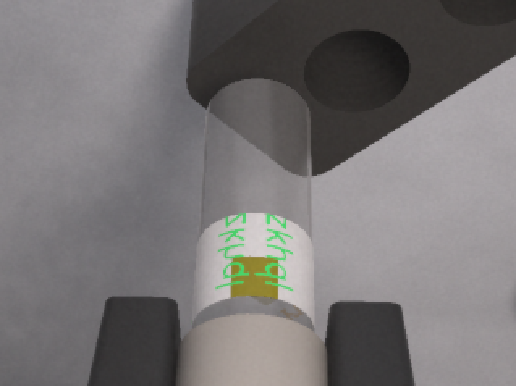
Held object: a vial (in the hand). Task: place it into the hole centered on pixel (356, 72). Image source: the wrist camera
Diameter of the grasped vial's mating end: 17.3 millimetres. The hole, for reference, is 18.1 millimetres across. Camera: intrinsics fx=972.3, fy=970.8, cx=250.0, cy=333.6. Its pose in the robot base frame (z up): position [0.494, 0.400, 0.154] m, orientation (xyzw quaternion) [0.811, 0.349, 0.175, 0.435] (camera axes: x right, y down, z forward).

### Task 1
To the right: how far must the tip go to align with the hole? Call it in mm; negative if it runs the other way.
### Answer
17
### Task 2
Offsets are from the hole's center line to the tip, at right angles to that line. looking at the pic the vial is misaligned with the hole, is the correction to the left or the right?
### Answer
to the right
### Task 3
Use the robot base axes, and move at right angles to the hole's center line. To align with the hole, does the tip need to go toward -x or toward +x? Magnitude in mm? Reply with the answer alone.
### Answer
+x, 11 mm
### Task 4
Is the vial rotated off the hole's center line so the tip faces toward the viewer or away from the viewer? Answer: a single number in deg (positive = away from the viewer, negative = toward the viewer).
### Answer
0
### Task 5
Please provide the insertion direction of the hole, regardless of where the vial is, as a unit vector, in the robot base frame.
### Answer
[0.00, 0.00, -1.00]
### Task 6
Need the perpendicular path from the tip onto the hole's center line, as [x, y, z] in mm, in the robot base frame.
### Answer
[11.0, 12.7, 0.0]
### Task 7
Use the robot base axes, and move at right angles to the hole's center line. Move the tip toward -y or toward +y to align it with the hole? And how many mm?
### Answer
+y, 13 mm
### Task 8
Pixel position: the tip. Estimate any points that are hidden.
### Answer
x=258, y=114
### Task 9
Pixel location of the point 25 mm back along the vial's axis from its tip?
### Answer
x=255, y=229
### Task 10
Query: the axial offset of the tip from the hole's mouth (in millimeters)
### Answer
10 mm
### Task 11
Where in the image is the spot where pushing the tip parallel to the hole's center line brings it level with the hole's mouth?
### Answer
x=258, y=75
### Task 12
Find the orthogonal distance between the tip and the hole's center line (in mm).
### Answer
17 mm
